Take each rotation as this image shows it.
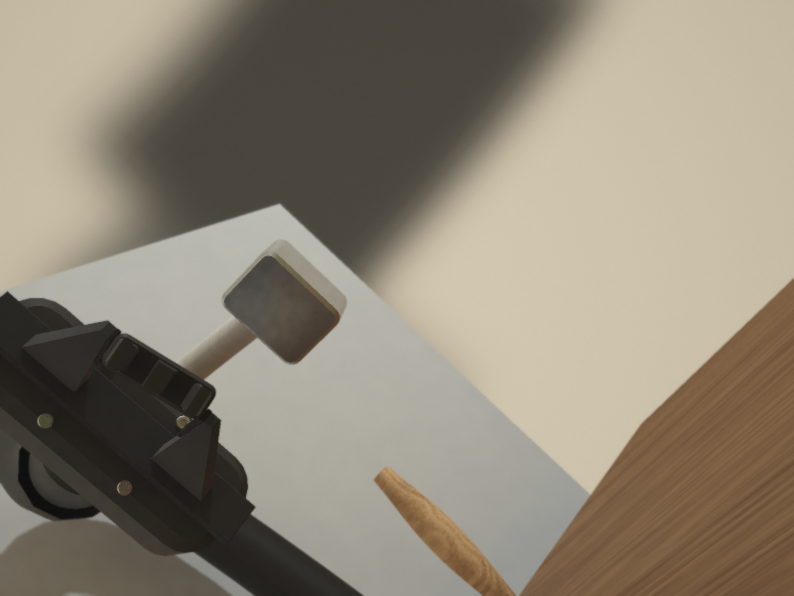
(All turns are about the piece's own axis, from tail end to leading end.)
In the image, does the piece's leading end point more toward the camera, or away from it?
Toward
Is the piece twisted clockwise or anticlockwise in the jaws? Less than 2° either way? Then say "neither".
Anticlockwise
